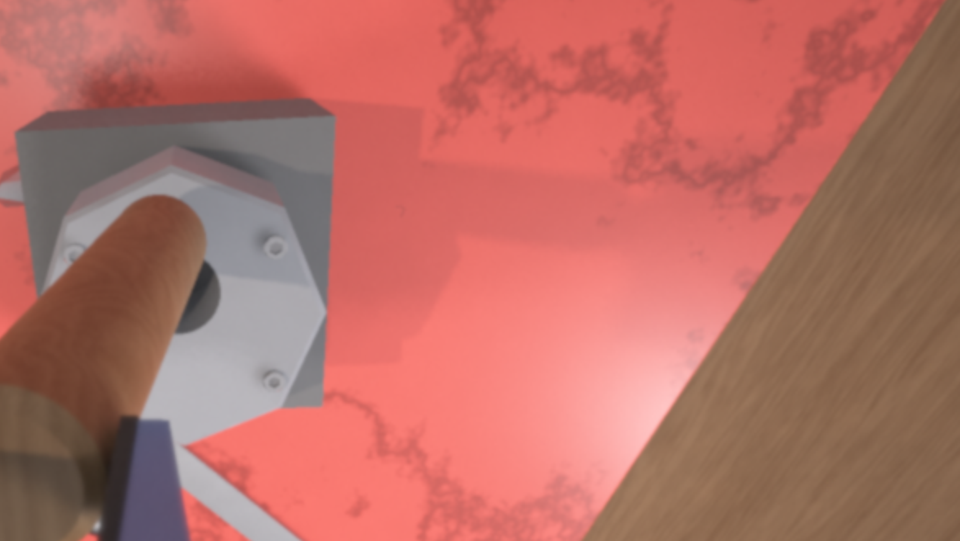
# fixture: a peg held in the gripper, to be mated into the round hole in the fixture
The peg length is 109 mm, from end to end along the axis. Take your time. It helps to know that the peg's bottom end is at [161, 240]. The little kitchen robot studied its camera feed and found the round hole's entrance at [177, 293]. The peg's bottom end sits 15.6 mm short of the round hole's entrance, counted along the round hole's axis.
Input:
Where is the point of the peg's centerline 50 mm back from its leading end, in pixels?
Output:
[117, 308]
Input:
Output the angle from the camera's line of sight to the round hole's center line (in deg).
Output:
18.0°
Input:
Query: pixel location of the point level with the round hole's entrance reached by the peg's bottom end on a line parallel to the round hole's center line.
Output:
[163, 224]
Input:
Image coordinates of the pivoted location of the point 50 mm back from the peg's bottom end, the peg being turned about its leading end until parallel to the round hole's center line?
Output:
[149, 314]
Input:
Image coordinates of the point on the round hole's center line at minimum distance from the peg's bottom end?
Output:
[175, 313]
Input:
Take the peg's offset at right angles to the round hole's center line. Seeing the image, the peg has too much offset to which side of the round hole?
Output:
The left
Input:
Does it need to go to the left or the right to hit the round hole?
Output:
right
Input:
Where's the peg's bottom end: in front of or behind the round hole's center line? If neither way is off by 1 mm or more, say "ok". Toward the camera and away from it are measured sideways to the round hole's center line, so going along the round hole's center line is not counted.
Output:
In front
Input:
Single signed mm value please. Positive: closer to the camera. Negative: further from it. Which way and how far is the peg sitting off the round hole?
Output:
17.0
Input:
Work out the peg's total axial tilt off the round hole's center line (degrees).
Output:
6.5°
